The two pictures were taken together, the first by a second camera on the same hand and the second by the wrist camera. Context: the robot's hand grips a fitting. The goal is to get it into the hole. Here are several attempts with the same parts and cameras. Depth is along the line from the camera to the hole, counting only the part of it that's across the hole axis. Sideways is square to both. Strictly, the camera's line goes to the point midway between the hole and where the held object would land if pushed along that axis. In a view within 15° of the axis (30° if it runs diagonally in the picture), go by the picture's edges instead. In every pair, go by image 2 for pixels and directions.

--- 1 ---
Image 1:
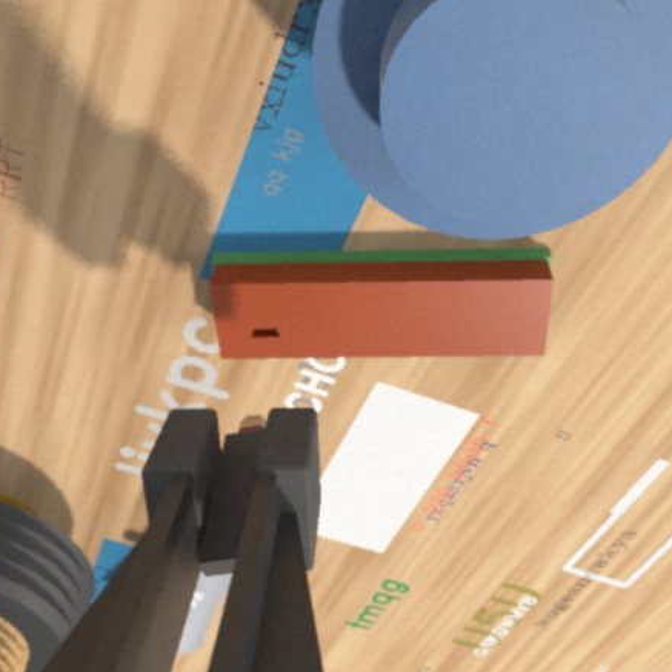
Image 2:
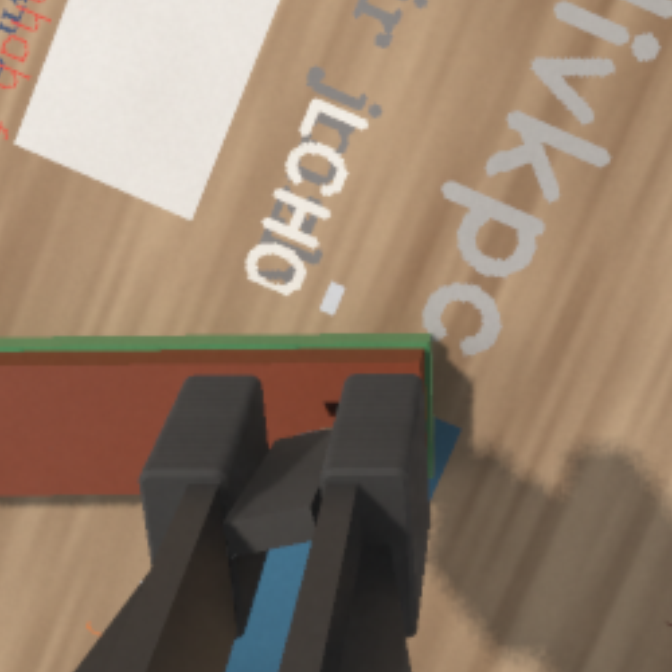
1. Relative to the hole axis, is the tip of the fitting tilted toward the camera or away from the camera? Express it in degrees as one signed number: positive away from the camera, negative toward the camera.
2
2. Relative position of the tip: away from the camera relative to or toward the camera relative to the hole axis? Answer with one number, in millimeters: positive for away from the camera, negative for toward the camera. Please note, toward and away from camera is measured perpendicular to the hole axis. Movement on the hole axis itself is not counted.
-3.4
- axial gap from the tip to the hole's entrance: 21.9 mm

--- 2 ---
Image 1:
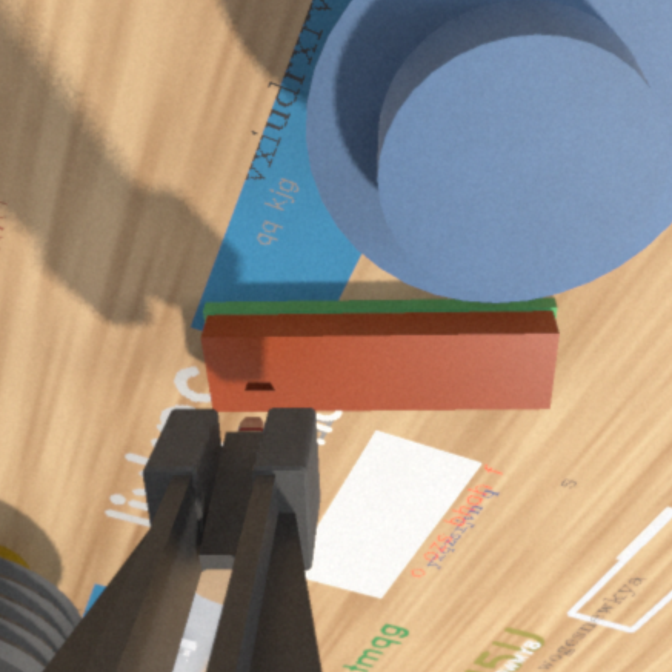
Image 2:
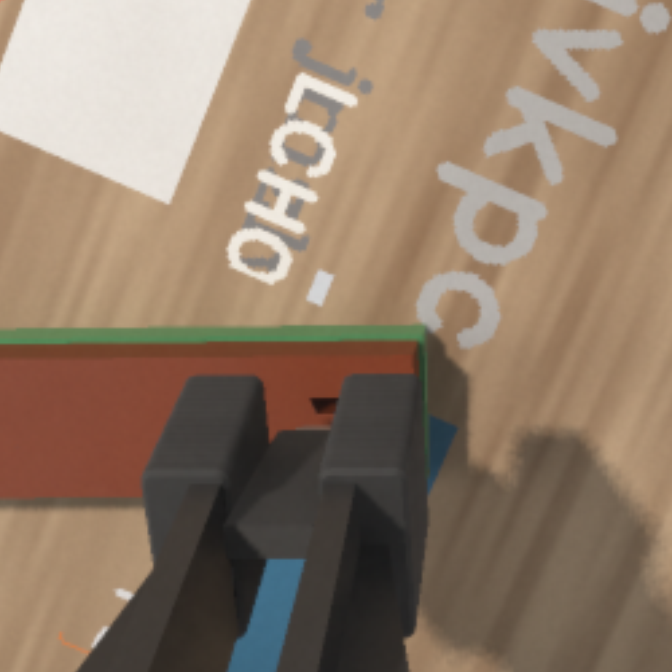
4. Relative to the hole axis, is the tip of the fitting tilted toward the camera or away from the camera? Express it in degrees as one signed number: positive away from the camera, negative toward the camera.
0
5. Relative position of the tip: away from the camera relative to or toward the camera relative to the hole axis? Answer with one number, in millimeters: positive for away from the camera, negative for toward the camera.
0.0
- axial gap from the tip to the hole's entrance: 9.7 mm

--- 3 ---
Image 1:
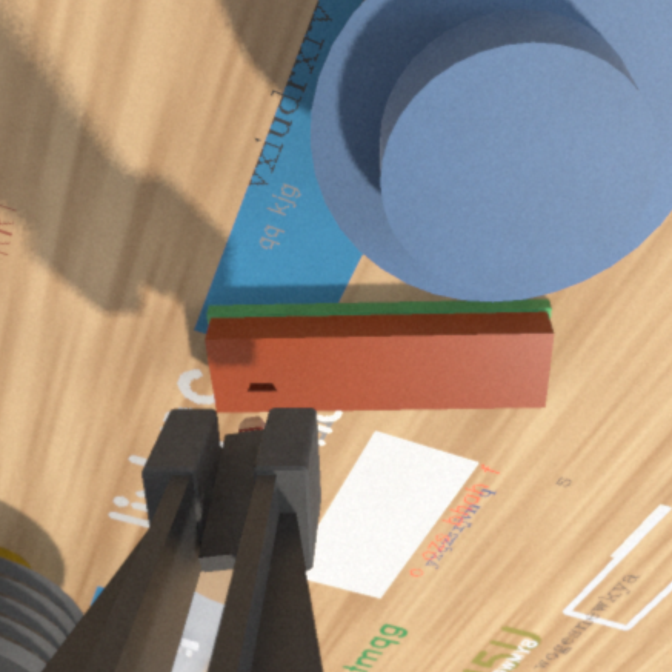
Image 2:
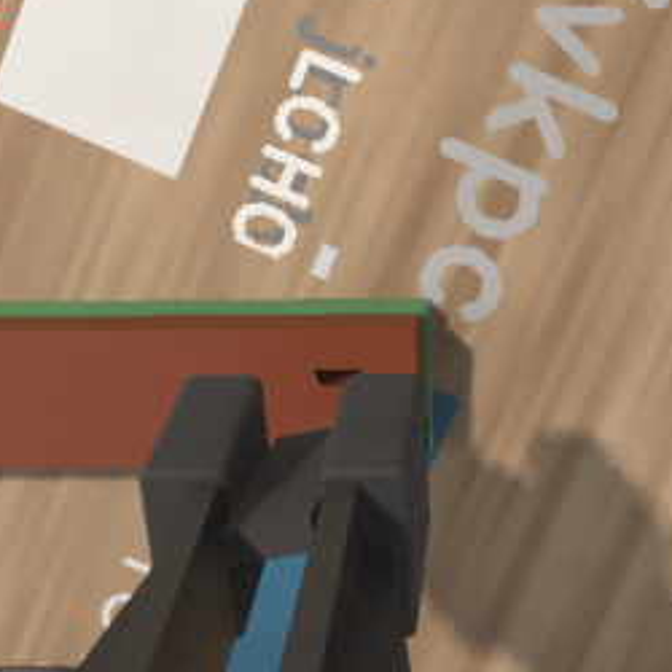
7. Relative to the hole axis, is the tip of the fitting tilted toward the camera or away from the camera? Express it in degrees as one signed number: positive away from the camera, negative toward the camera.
1
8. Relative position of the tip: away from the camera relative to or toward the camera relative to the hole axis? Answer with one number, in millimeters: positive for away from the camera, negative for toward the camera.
2.2
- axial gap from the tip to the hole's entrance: 12.9 mm

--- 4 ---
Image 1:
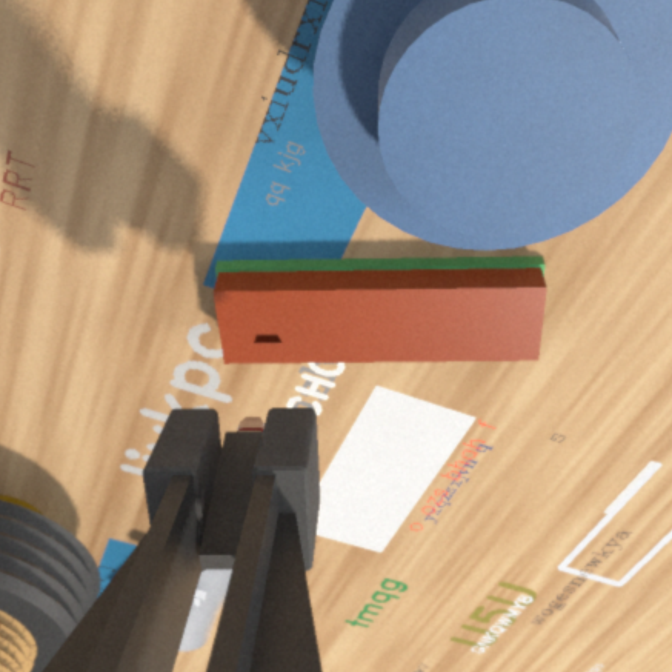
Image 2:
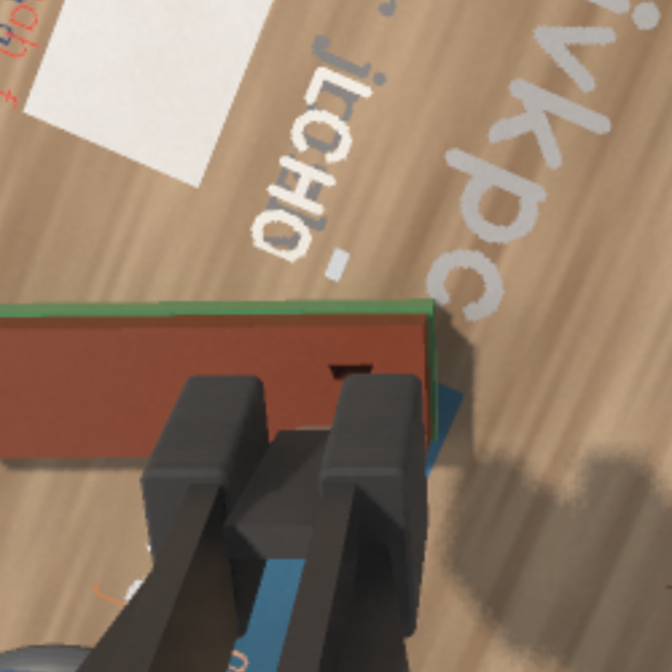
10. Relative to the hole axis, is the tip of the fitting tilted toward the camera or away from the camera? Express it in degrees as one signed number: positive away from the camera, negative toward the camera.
0
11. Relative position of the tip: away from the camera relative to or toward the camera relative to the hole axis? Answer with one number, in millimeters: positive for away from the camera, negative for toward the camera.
-0.1
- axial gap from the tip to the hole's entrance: 25.6 mm
